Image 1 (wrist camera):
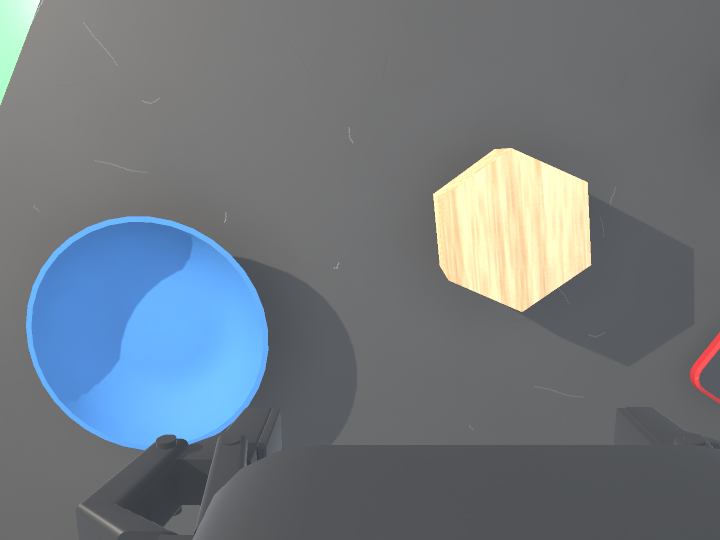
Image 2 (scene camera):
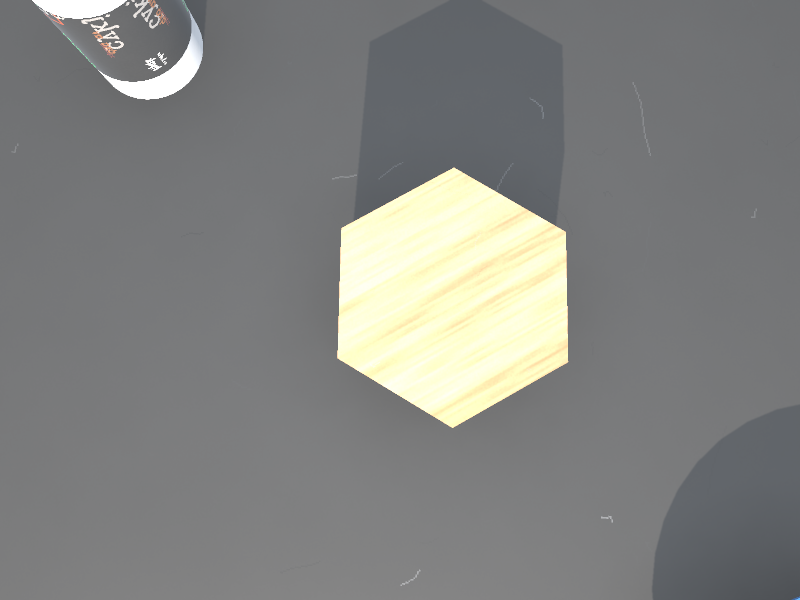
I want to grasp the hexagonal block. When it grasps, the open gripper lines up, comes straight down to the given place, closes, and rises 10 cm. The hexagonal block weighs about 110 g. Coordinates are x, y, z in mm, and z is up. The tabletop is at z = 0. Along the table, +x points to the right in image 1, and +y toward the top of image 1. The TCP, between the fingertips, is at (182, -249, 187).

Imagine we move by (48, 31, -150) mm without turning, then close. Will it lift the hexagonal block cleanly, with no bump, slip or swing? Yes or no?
Yes

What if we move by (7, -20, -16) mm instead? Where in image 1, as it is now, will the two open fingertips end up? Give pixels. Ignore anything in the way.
(314, 466) and (611, 466)

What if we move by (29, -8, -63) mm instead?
(384, 373) and (623, 372)

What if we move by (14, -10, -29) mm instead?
(338, 416) and (618, 415)
